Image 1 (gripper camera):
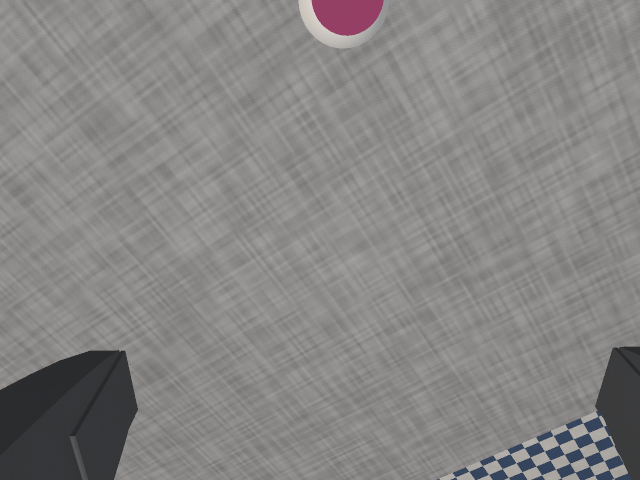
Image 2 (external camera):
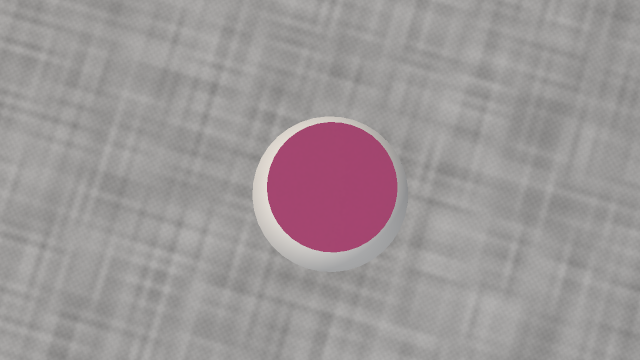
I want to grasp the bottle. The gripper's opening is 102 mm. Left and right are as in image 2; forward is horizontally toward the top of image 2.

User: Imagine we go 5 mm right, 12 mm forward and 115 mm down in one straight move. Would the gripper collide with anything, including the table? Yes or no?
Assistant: No
